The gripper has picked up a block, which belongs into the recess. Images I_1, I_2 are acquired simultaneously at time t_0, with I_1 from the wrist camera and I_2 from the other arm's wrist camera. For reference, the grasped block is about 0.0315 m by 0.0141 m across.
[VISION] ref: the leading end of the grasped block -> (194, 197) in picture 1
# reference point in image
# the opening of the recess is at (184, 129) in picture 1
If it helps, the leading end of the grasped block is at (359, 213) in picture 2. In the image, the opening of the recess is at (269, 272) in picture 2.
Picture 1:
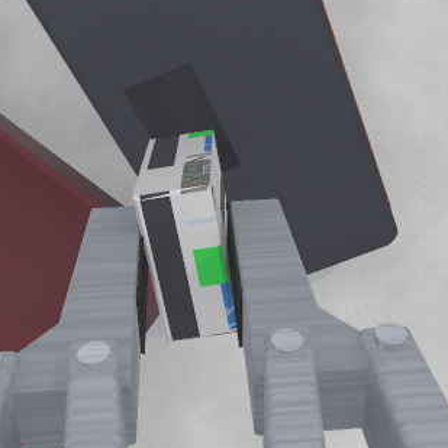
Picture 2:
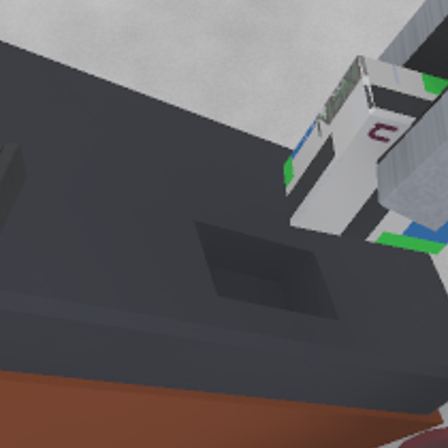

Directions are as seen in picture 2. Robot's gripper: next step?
Swing the block's tail end 10 degrees toward the bottom of the picture and 16 degrees to the far side, pivoting on its leading end. Twist it 13 degrees counterclockwise, as seen from its tail end. Move the block 2 mm toward the top of the picture and 2 mm to the near side. Then slide it straight in.
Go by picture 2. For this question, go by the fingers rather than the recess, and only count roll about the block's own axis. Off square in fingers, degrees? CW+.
-8°
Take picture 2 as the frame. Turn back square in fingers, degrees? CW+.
+8°
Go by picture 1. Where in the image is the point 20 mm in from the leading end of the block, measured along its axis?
(190, 238)
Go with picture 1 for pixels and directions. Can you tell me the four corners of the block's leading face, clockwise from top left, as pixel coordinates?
(153, 141), (210, 132), (233, 251), (179, 259)
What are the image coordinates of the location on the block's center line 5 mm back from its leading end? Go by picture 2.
(371, 197)
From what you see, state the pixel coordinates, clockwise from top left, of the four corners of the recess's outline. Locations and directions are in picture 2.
(193, 219), (313, 252), (340, 321), (217, 296)
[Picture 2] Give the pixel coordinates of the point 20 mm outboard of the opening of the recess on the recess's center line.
(339, 215)
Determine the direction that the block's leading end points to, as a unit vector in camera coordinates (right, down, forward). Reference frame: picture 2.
[-0.48, 0.62, 0.62]
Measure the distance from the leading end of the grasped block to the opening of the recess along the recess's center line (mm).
23 mm
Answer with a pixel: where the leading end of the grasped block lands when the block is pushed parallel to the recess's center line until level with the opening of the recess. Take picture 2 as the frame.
(280, 278)
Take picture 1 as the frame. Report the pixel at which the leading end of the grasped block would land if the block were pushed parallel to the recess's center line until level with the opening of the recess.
(185, 138)
